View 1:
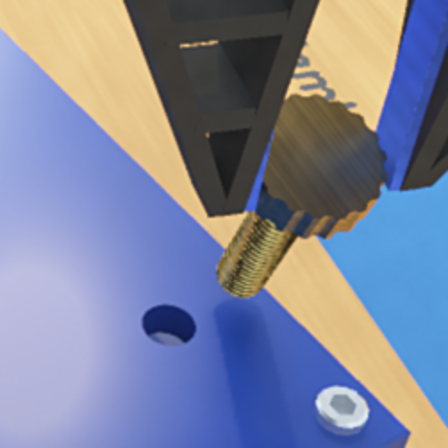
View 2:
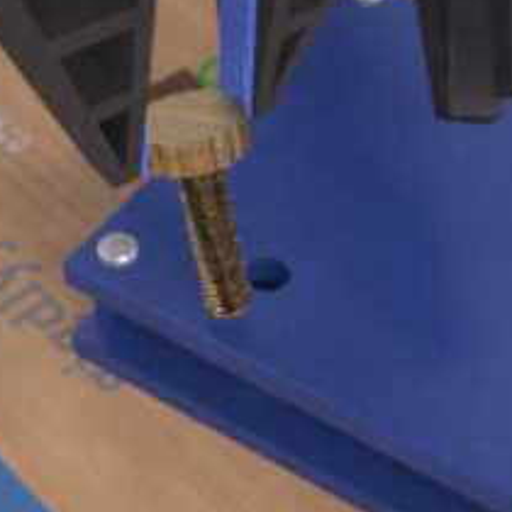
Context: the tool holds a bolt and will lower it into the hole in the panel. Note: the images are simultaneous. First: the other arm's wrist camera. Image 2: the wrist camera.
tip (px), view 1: [240, 275]
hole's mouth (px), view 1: [168, 325]
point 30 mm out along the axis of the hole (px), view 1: [207, 123]
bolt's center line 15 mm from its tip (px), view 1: [277, 216]
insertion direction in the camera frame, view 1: [-0.07, 0.77, 0.63]
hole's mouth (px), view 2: [267, 274]
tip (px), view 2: [229, 305]
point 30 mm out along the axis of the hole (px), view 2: [280, 114]
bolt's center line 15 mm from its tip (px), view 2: [208, 211]
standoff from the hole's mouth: 3 mm
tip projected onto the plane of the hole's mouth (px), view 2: [228, 320]
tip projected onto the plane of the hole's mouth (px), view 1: [235, 294]

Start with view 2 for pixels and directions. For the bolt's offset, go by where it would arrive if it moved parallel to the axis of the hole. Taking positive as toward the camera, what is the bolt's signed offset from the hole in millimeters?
+9 mm

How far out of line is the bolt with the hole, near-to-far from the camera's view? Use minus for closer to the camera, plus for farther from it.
-9 mm

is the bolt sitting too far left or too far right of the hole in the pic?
too far left

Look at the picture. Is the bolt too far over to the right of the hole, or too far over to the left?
left

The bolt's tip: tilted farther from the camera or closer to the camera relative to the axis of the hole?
closer

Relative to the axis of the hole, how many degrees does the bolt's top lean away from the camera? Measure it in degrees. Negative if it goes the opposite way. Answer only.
15
